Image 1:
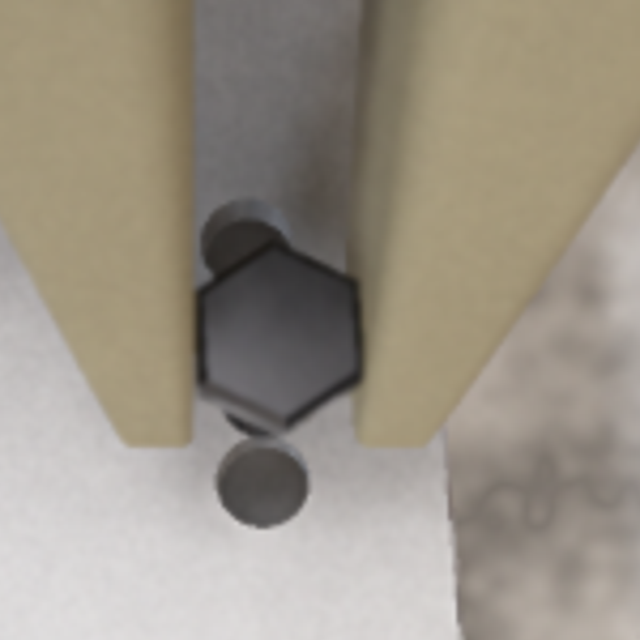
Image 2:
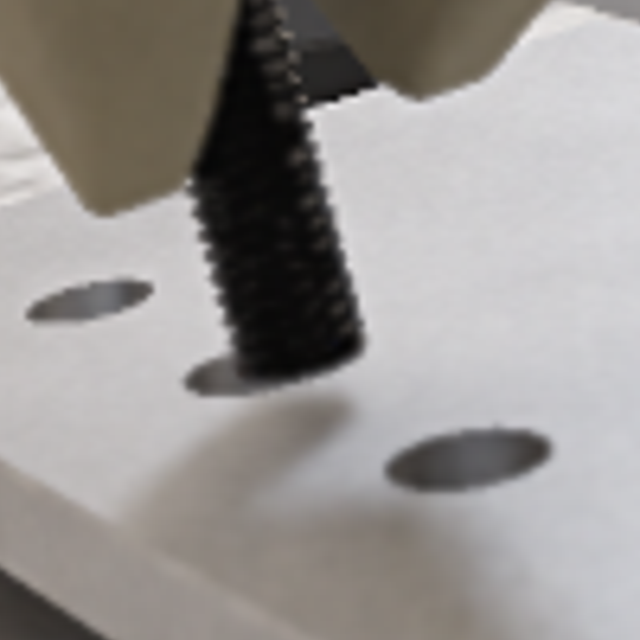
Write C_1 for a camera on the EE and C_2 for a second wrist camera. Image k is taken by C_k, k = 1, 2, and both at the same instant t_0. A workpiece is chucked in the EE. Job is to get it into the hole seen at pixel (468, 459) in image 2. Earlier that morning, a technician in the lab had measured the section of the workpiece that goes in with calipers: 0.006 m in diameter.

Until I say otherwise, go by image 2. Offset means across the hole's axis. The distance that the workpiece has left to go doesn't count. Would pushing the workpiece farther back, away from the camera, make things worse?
Yes

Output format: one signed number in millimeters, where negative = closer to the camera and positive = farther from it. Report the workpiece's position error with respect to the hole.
9.9

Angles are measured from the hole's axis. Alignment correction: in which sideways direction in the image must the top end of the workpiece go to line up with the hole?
Right

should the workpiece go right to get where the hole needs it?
yes

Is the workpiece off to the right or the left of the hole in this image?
The left
